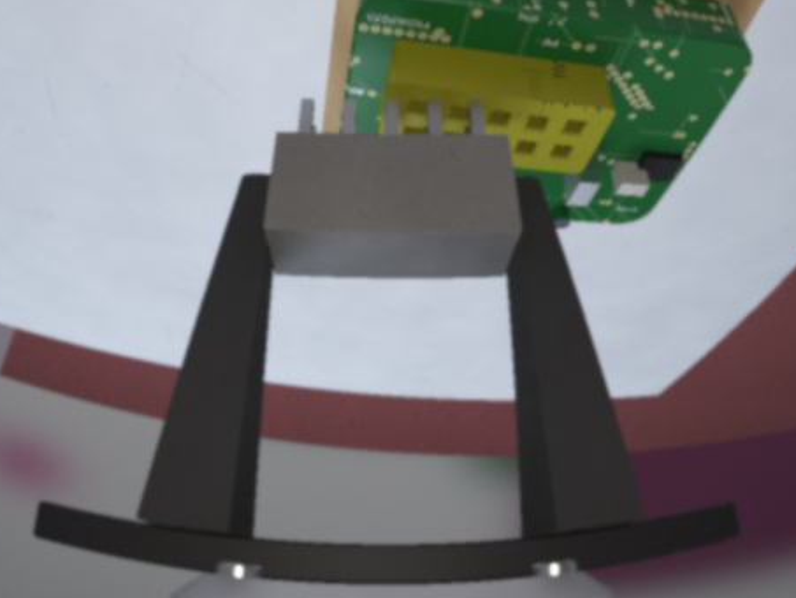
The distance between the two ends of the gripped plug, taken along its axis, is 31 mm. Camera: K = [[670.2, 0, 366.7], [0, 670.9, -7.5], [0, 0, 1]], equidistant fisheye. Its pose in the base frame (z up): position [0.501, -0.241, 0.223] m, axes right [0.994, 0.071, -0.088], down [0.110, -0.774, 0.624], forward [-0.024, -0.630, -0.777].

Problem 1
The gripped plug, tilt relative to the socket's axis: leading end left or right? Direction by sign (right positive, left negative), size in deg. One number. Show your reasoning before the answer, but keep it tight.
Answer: Leading end at [390, 117]
30 mm back along its center line: [391, 252]
If it were straight, that would be at [379, 251]
The difference has a component of 12.5 px right
At about 5.97 px/mm, that's 12.5 / 5.97 = 2.1 mm
Its back end leans asin(2.1 / 30) = 4° that way, so its leading end points left
So: -4

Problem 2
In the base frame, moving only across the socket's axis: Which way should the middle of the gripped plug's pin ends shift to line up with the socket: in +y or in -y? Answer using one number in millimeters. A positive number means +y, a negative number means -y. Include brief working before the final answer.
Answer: Move right ≈ 20.6 mm, along [0.99, 0.14, 0.00]
Move away from the camera ≈ 6.1 mm, along [0.14, -0.99, 0.00]
y: 20.6 × 0.14 + 6.1 × -0.99 = -3.2 mm
So: -3.2

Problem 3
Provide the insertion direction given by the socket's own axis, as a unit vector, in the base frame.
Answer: [0.00, 0.00, -1.00]

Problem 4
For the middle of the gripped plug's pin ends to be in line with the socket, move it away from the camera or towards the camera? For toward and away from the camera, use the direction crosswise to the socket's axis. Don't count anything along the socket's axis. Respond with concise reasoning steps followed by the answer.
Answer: Leading end at [390, 117], socket at [494, 132]
Gap along the axis ≈ 1.4 mm
Pushed straight in, it lands at [391, 111]
Its miss has a component of 19.8 px towards the camera
Scale that way ≈ 3.23 px/mm
Offset = 19.8 / 3.23 = 6.1 mm
So: away

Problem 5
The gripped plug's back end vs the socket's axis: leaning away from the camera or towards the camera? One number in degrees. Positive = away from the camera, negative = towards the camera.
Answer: 1

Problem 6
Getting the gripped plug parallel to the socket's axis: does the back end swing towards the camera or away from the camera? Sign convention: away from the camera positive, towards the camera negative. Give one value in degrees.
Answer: -1

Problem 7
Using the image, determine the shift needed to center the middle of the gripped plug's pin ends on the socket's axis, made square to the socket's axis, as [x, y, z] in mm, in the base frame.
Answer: [21.3, -3.1, 0.0]

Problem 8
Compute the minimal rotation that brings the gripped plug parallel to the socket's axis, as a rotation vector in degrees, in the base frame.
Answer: [0, -4, 0]

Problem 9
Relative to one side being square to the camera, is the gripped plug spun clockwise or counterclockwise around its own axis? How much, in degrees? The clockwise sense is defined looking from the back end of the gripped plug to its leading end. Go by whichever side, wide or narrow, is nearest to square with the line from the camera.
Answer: clockwise, 2°

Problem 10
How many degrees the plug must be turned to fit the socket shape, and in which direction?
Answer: 6° clockwise

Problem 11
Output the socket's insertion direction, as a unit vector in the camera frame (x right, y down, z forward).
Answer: [0.09, -0.62, 0.78]

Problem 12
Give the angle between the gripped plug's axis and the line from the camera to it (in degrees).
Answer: 50°

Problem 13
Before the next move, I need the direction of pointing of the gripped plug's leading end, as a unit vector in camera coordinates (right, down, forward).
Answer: [0.02, -0.63, 0.77]

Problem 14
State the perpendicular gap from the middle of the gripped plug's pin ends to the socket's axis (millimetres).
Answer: 21.5 mm
